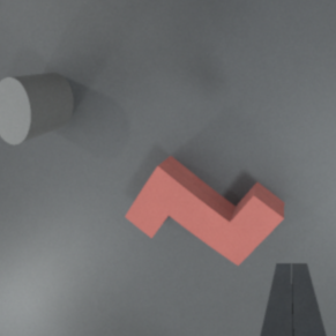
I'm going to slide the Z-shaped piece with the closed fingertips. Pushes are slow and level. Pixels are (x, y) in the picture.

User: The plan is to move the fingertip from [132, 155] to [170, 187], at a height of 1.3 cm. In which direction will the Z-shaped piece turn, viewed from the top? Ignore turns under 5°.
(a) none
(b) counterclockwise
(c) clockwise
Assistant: a
